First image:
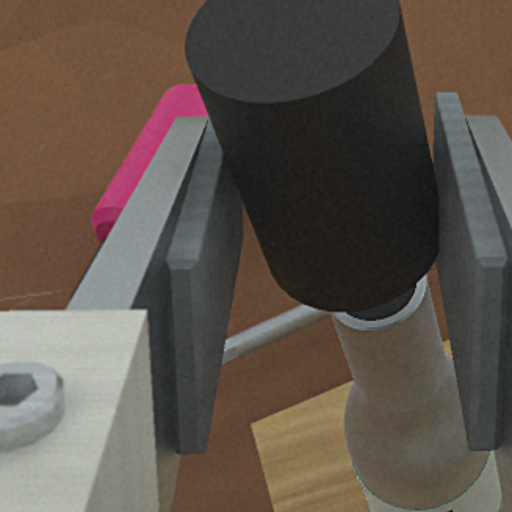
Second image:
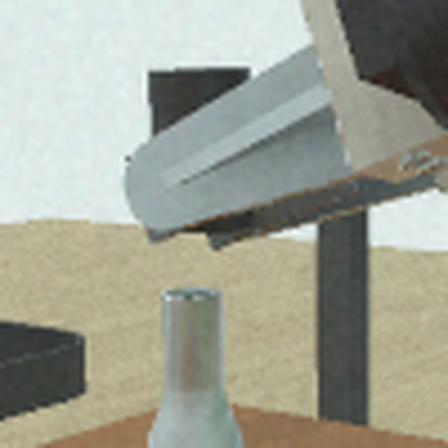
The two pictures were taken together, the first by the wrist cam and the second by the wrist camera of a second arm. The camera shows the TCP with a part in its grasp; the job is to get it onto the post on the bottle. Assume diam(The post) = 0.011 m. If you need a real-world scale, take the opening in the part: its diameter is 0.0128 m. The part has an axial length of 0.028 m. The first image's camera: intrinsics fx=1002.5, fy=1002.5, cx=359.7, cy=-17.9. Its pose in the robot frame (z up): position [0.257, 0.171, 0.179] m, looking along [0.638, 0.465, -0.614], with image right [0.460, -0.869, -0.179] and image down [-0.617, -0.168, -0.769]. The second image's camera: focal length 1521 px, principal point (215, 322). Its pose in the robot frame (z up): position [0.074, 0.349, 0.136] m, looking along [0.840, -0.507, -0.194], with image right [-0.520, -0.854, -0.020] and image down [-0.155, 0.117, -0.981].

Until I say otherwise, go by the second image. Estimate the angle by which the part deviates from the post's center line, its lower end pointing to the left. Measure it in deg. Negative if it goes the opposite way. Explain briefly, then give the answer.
Lower end at (202, 227)
20 mm back along its center line: (199, 113)
If it were straight, that would be at (199, 113)
The difference has a component of 0.0 px to the left
At about 5.74 px/mm, that's 0.0 / 5.74 = 0.0 mm
Its back end leans asin(0.0 / 20) = 0° that way
Answer: 0
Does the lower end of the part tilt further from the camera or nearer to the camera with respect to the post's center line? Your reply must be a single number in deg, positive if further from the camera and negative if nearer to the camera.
0
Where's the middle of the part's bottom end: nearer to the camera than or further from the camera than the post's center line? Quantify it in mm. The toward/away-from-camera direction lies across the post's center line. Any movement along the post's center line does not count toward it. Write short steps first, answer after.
The second image: lower end at (202, 227), post at (191, 292)
The first image: lower end at (354, 233), post at (375, 283)
Let g be the gap along the axis, d the offset away from the second image's camera, and s the offset to the right in the second image
s ≈ 2.1 mm
In the second image it looks 11.5 mm out along the axis: 0.98 g + 0.17 d = 11.5
In the first image it looks -0.6 mm across the axis (right is positive): 0.95 d + 0.32 s = -0.6
Solving: g = 12.0 mm, d = -1.3 mm
Answer: 1.3 mm nearer
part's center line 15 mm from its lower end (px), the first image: (323, 129)
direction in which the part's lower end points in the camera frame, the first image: [0.18, 0.77, 0.61]
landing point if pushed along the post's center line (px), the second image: (203, 293)
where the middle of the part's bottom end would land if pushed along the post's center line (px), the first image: (375, 303)
